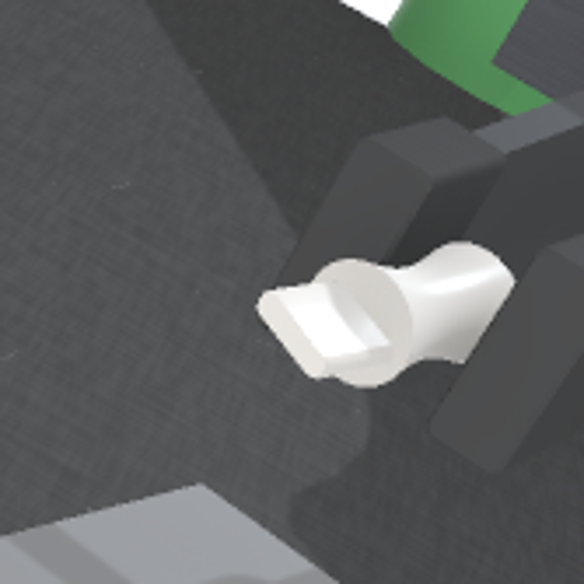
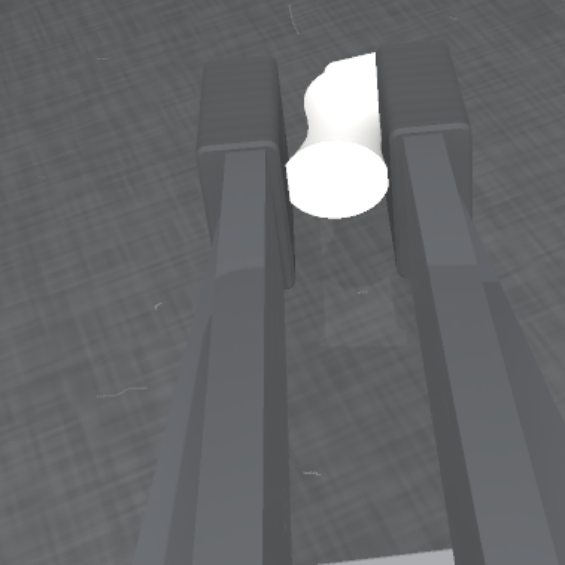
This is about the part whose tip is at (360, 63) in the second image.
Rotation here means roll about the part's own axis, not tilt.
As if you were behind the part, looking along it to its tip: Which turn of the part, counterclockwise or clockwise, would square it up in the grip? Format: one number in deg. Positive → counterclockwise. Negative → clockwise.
-14
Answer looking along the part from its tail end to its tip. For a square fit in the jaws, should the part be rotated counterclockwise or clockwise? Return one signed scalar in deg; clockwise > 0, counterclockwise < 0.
14
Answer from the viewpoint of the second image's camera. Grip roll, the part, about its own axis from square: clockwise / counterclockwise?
counterclockwise
